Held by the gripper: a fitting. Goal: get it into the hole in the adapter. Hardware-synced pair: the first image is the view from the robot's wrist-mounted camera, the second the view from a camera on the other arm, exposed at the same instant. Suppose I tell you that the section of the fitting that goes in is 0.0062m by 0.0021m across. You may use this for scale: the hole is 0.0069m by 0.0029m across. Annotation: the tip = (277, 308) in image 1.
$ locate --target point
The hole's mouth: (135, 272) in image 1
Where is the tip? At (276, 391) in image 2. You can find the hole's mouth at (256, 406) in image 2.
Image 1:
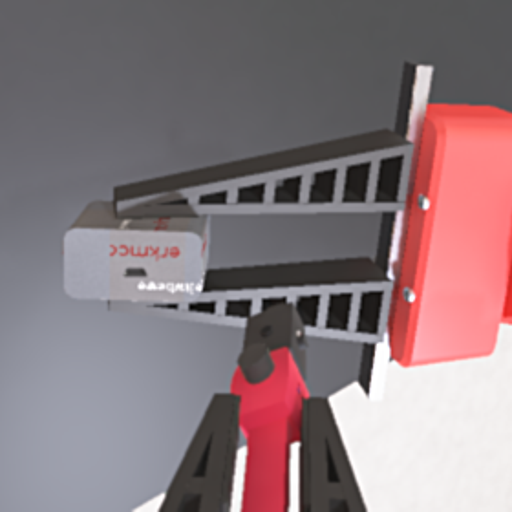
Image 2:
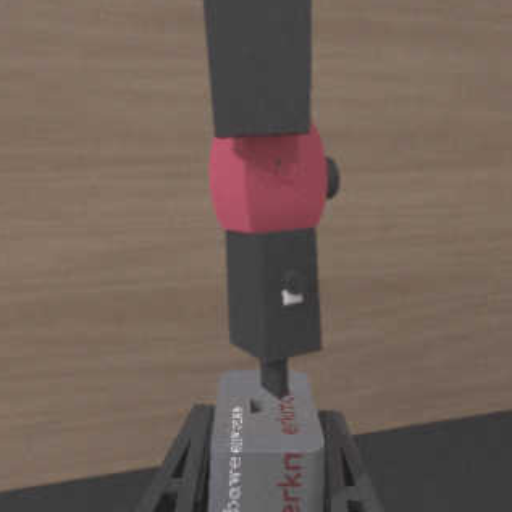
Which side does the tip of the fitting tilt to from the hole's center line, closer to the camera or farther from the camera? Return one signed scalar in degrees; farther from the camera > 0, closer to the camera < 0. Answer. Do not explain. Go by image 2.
-2
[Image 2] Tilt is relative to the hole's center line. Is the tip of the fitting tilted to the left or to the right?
The tip is tilted to the right.
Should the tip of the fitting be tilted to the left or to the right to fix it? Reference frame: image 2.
The tip should be tilted to the left.
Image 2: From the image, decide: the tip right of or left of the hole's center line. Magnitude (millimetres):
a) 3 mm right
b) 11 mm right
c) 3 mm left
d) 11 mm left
a
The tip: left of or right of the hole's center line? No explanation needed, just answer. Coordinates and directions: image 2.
Right
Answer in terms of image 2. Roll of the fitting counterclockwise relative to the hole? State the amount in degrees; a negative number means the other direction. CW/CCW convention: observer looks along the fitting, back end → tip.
25
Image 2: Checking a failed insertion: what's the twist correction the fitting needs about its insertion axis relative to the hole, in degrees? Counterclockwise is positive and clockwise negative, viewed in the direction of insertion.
-25°
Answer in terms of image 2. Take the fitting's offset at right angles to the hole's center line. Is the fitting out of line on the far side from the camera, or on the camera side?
On the camera side, 41 mm.
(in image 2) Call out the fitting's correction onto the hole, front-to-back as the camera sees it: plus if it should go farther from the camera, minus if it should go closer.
+41 mm
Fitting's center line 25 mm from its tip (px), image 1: (273, 375)
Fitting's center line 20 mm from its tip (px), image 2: (270, 255)
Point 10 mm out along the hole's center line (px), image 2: (258, 359)
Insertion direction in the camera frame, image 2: [-0.04, 1.00, -0.05]
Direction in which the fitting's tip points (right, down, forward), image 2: [0.05, 1.00, -0.08]
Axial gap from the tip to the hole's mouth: 20 mm
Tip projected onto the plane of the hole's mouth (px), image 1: (277, 272)
